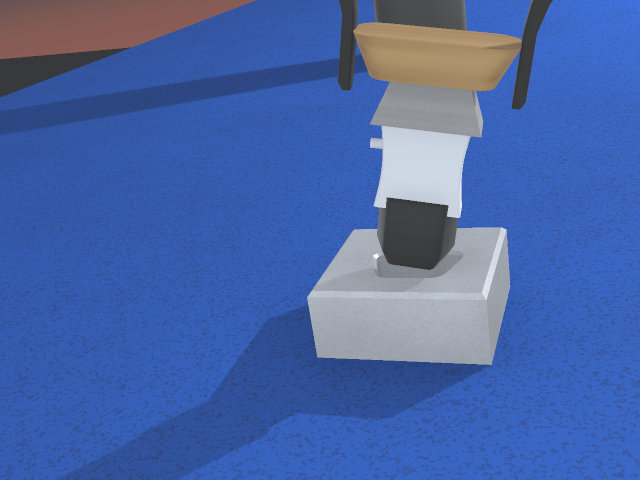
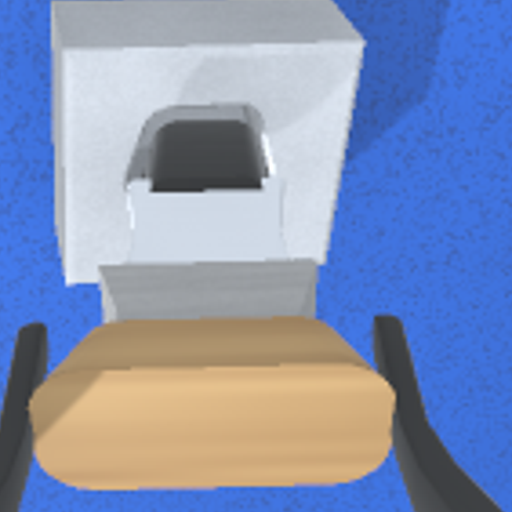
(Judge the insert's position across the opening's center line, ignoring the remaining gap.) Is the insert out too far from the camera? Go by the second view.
No

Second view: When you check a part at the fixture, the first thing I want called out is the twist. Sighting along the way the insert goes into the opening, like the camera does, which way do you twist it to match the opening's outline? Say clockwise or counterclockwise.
clockwise

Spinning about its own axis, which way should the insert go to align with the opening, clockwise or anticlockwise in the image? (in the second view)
It should go clockwise.

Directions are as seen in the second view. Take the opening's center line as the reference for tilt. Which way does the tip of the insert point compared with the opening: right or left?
Right
